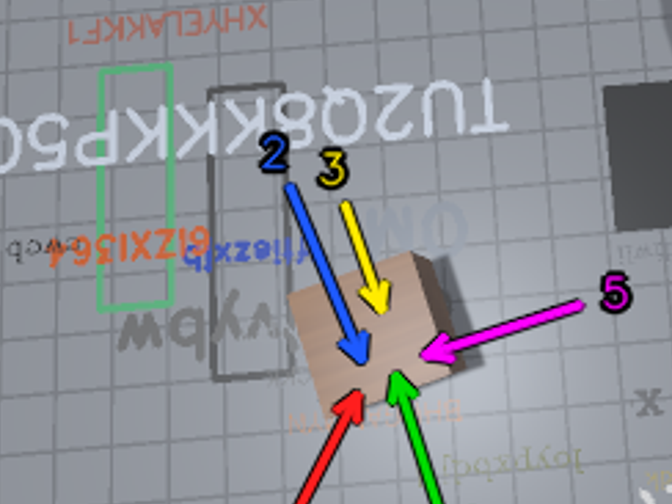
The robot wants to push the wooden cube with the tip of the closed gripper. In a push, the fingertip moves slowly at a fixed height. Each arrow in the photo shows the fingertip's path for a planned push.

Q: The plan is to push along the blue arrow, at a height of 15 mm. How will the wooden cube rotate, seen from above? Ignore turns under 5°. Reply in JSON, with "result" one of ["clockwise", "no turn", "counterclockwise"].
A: {"result": "counterclockwise"}
